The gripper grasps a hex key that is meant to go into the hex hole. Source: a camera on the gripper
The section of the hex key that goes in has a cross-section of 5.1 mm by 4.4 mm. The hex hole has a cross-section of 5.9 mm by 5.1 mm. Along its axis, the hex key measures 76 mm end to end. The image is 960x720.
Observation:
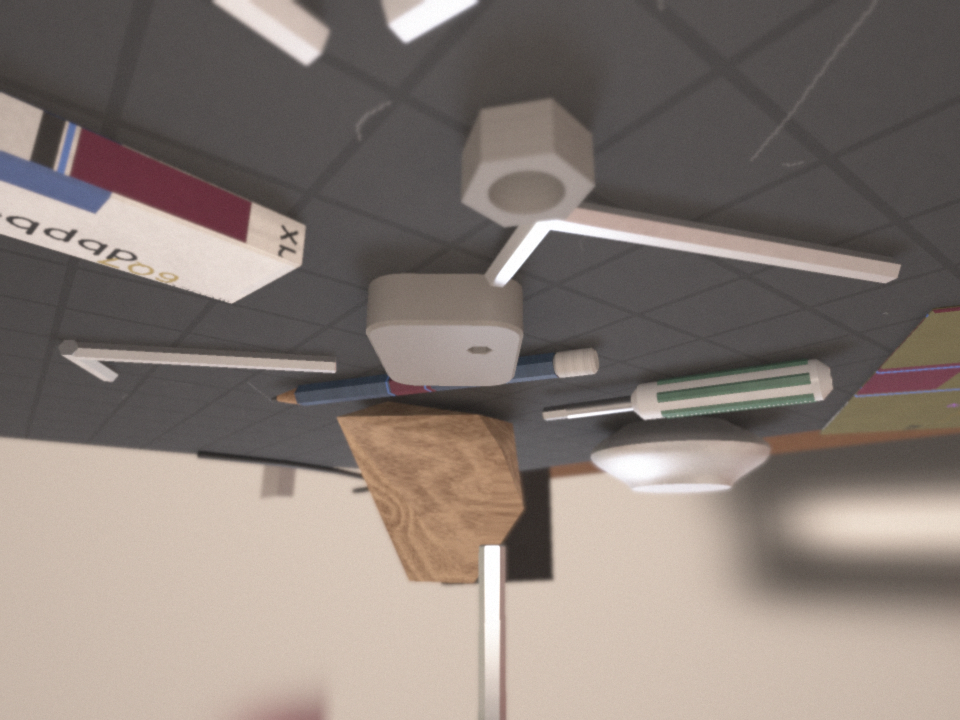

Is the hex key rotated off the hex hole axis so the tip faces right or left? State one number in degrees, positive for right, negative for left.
0
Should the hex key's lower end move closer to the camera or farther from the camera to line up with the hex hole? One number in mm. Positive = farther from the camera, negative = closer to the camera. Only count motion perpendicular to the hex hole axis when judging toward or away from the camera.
+10.8
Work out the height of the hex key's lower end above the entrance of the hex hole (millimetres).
43.2 mm
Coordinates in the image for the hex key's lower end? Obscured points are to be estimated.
(492, 544)
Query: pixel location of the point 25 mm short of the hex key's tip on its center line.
(492, 689)
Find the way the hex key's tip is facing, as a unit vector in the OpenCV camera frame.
[0.01, -0.95, 0.30]
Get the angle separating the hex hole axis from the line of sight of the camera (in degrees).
72°
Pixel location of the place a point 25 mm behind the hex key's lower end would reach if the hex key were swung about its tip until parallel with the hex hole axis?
(492, 689)
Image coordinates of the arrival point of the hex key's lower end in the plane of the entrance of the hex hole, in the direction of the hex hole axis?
(492, 334)
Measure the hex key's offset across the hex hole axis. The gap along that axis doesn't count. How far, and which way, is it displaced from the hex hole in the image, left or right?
2.7 mm right
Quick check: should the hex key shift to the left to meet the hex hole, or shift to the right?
It should shift to the left.
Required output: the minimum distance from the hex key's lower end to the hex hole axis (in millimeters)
11.2 mm
